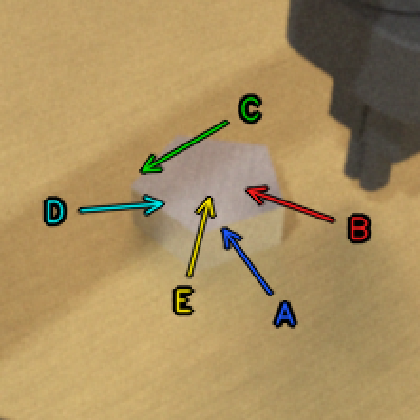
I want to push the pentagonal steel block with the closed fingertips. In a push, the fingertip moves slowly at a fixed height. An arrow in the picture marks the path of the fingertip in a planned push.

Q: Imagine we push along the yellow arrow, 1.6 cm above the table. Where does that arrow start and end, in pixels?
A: From (189, 275) to (209, 199)

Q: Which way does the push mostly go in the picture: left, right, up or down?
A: up

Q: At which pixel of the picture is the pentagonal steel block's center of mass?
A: (210, 199)

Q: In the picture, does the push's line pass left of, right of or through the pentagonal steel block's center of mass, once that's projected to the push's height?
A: Through it

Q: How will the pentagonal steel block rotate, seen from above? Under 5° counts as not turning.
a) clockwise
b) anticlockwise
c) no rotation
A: c
